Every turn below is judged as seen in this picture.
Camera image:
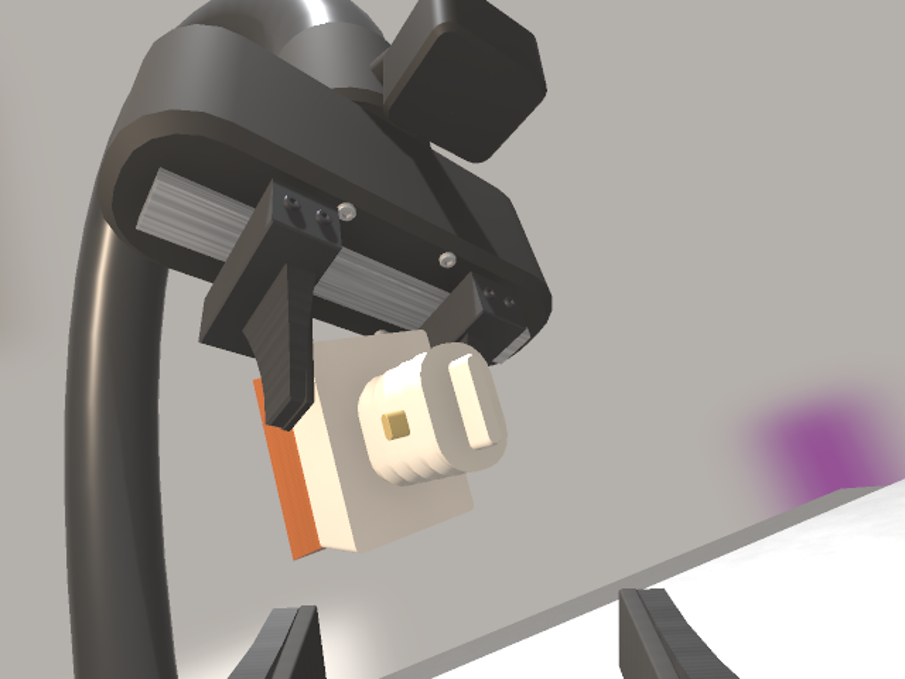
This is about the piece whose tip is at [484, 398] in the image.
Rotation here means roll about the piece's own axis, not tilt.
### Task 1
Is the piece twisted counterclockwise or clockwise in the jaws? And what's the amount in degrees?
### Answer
23.5° counterclockwise
